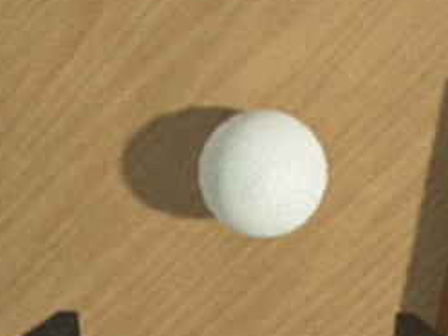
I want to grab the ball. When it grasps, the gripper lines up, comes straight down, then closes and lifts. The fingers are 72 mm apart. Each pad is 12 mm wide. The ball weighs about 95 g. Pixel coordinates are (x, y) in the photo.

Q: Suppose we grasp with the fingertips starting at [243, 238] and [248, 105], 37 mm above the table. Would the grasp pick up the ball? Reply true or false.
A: true
